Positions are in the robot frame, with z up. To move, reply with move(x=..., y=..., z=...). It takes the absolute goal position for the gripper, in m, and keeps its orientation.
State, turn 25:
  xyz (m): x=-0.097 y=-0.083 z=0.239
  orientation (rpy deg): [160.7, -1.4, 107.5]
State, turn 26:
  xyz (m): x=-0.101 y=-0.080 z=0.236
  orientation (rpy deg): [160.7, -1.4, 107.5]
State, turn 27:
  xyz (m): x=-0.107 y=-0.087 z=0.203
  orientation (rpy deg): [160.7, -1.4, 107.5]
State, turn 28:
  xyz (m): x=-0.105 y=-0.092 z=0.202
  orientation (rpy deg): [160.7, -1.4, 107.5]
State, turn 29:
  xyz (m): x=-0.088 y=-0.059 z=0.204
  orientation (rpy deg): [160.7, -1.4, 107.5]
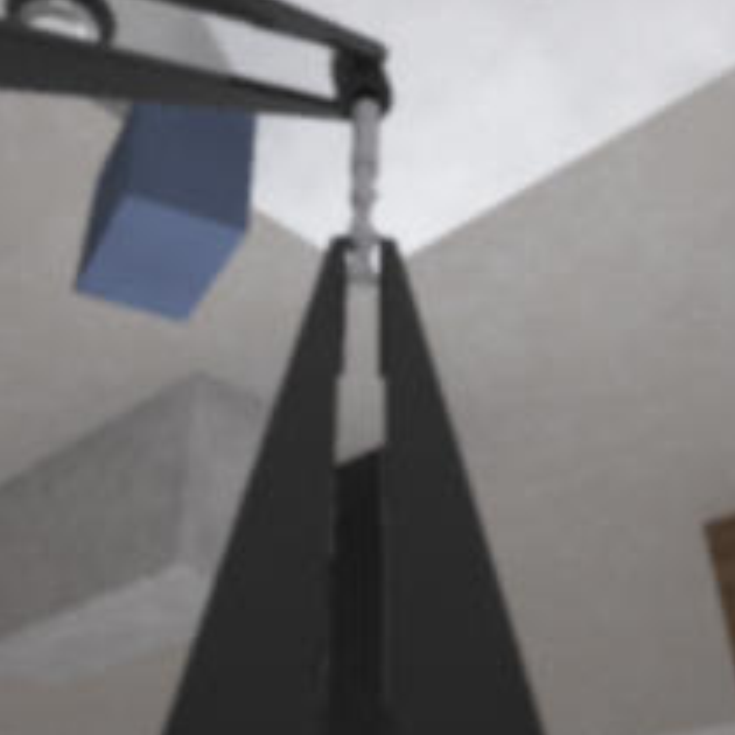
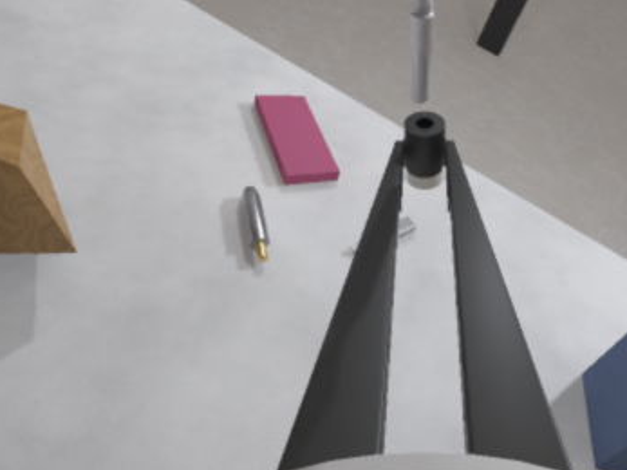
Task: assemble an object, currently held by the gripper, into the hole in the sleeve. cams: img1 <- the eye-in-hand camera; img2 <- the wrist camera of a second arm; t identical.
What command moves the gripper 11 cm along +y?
move(x=-0.088, y=0.051, z=0.204)
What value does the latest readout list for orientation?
[160.7, -1.4, 107.5]
